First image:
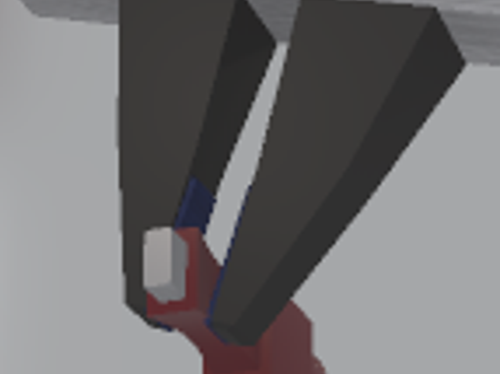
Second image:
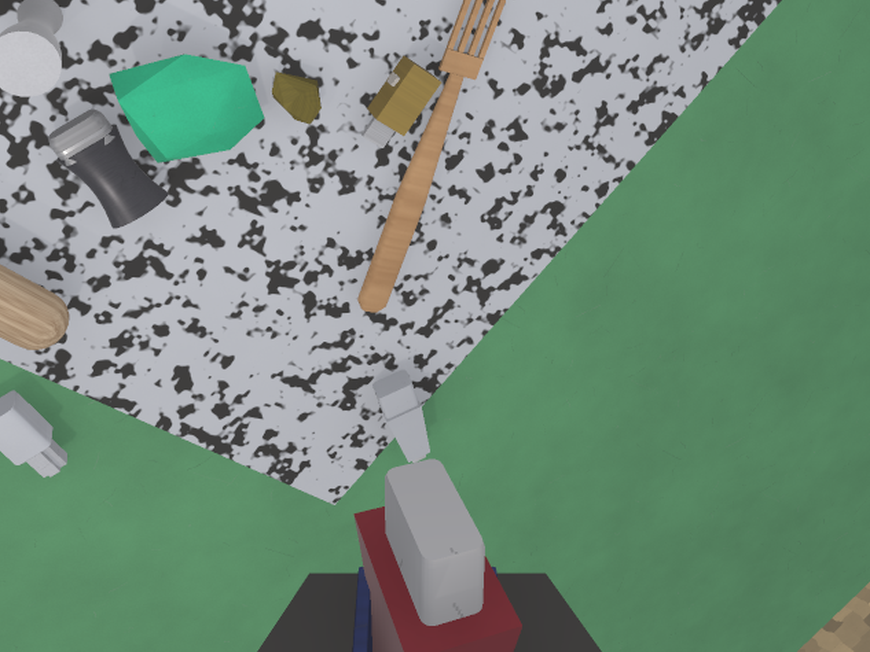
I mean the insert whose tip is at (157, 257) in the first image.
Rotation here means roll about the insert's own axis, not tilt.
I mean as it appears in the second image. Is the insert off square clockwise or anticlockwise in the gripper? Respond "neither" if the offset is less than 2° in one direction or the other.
Anticlockwise

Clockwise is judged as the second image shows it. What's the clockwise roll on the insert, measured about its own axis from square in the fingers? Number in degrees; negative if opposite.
-19

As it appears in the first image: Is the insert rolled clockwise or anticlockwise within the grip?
Anticlockwise
